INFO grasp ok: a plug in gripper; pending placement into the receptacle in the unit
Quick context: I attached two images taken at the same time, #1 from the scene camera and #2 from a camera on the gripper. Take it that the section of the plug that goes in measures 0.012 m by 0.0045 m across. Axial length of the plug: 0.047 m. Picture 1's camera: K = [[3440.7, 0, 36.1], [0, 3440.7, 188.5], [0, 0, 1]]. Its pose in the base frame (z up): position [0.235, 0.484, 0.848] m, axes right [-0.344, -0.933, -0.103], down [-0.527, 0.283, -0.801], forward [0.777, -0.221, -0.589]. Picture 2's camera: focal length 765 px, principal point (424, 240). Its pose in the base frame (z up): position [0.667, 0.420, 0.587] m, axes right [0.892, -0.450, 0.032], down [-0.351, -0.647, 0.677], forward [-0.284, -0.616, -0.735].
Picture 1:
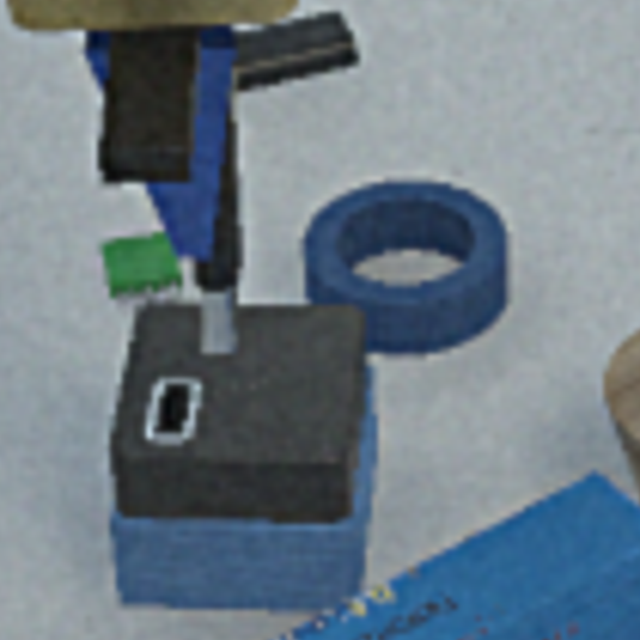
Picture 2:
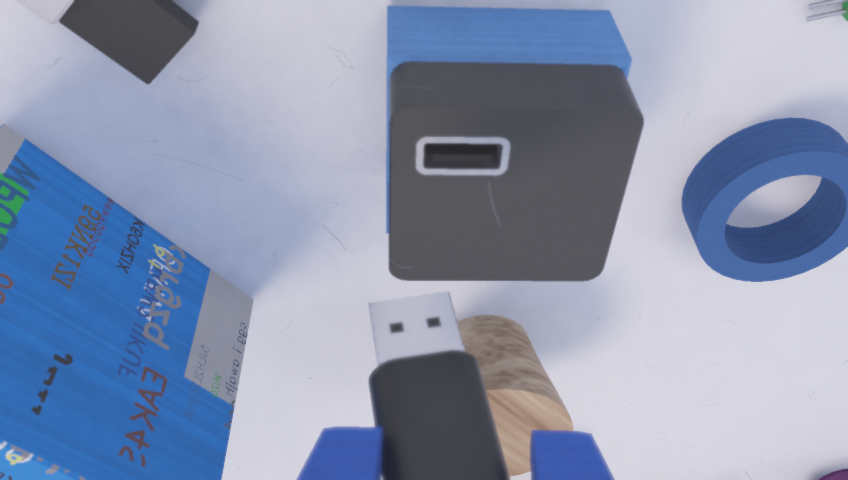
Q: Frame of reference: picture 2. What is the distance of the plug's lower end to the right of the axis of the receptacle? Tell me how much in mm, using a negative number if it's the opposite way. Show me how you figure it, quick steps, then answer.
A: Tip at (409, 306), receptacle at (462, 156)
Gap along the axis ≈ 23.0 mm
Pushed straight in, it lands at (406, 206)
Its miss has a component of 58.9 px to the left
Scale that way ≈ 6.02 px/mm
Offset = 58.9 / 6.02 = 9.8 mm
Final answer: -9.8
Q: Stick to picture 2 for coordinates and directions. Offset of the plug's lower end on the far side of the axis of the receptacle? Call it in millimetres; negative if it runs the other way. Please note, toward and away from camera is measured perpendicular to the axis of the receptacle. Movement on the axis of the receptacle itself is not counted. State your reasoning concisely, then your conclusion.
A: Picture 2: tip at (409, 306), receptacle at (462, 156)
Picture 1: tip at (222, 335), receptacle at (173, 410)
Let g be the gap along the axis, d the offset away from picture 2's camera, and s the offset to the right in picture 2
s ≈ -9.8 mm
In picture 2 it looks 21.0 mm out along the axis: 0.6 g + 0.8 d + 0.05 s = 21.0
In picture 1 it looks 10.8 mm out along the axis: 0.77 g - 0.06 d + 0.64 s = 10.8
Solving: g = 22.9 mm, d = 9.7 mm
Final answer: 9.7
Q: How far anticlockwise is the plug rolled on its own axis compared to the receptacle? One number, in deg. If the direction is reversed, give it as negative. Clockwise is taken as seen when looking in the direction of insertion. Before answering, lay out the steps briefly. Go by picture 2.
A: Across its tip, its midline runs from (369, 311) to (449, 300)
Matched to the receptacle, that would run from (369, 310) to (449, 302)
So it's rolled about 4° anticlockwise
Final answer: 4
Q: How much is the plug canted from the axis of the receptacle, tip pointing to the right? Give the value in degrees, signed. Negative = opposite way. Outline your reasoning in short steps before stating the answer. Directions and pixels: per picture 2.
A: Tip at (409, 306)
20 mm back along its center line: (433, 419)
If it were straight, that would be at (412, 420)
The difference has a component of 21.1 px to the right
At about 7.73 px/mm, that's 21.1 / 7.73 = 2.7 mm
Its tail end leans asin(2.7 / 20) = 8° that way, so its tip points to the left
Final answer: -8
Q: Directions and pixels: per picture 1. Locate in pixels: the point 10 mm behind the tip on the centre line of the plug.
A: (218, 280)
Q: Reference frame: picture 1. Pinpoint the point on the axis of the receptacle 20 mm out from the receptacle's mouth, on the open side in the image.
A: (163, 314)
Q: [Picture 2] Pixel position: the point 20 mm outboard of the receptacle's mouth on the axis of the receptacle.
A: (472, 240)
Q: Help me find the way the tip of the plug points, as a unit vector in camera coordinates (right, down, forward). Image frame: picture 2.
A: [-0.17, -0.67, 0.72]
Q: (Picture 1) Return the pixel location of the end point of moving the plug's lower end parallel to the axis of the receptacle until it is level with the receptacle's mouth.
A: (232, 447)
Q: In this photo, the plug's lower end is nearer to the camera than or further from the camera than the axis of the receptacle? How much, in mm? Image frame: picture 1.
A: Nearer, 10.5 mm
